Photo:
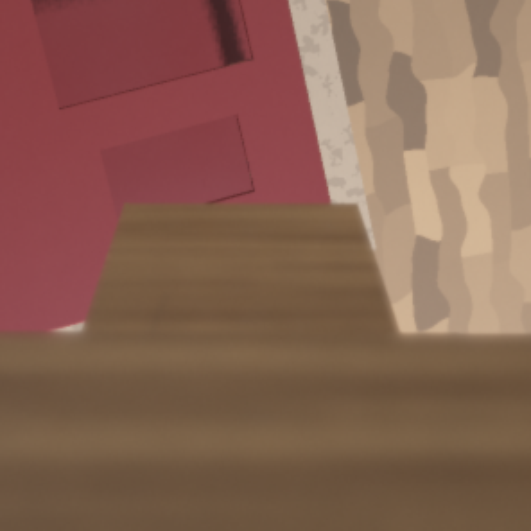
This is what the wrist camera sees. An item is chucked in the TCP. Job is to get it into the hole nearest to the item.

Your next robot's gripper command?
Tilt the item's rear end 12 degrees right and 3 degrees up in the image, pivoting on its tip. Twist it 12 degrees counterclockwise, as seen from its rear end. Shift the item 5.7 mm right and 8.3 mm down in the image. Then push it straight in.
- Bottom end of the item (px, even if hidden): (240, 263)
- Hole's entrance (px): (178, 171)
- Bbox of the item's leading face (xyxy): [135, 209, 346, 316]
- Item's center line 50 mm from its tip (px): (240, 502)
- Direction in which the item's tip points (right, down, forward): [0.02, -0.22, 0.98]
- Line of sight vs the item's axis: 21 degrees
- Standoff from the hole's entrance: 84.9 mm
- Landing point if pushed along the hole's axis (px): (149, 131)
